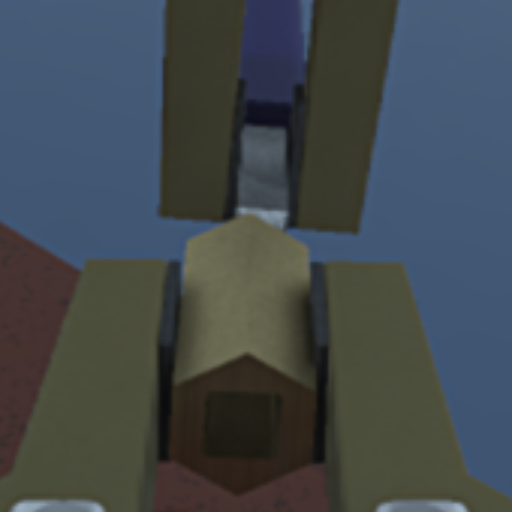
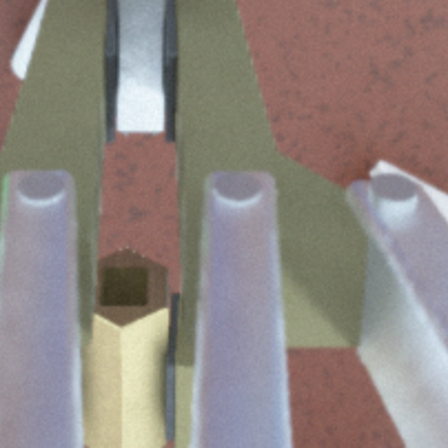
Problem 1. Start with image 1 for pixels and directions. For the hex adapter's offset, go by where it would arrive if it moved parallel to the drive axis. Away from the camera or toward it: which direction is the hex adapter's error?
Toward the camera.
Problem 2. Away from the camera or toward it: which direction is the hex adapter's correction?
Away from the camera.
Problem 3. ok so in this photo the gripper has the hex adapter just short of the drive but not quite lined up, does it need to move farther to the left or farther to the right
farther to the right
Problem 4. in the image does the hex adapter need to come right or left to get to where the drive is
right
